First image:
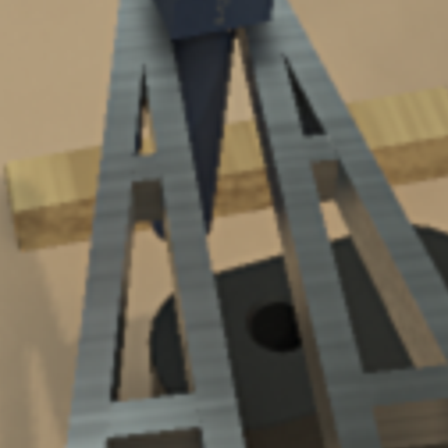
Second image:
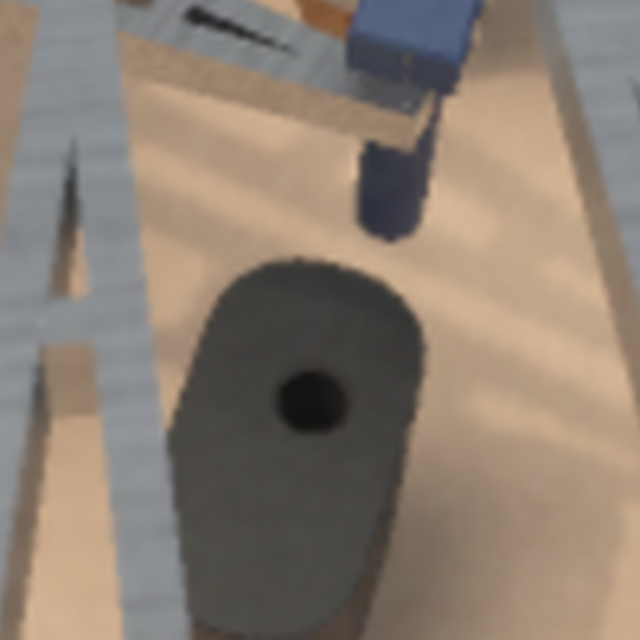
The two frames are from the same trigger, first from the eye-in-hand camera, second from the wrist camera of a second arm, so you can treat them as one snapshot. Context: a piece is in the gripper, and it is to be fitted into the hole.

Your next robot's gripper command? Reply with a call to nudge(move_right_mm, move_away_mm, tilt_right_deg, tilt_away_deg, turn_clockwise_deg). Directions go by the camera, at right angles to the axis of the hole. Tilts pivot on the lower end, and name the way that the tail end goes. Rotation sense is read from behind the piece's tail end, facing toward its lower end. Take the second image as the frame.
nudge(-4.9, -11.1, 1, 5, 0)
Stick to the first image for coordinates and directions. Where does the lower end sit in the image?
[181, 222]
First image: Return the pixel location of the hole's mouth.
[280, 323]
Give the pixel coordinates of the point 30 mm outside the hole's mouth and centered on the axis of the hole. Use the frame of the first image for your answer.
[289, 169]
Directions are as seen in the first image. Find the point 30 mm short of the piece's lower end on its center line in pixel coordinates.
[201, 30]
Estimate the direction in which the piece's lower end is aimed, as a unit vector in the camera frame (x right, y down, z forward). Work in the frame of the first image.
[-0.04, 0.67, 0.74]
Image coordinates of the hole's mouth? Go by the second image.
[312, 398]
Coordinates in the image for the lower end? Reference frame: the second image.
[388, 210]
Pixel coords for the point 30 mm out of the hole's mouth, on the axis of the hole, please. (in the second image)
[331, 252]
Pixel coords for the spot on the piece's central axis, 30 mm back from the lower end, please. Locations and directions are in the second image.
[410, 60]
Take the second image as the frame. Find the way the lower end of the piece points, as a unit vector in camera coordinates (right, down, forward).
[0.00, 0.42, 0.91]
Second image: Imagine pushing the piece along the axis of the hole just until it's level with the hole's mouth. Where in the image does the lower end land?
[371, 315]
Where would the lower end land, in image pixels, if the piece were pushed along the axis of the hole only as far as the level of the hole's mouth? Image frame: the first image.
[184, 327]
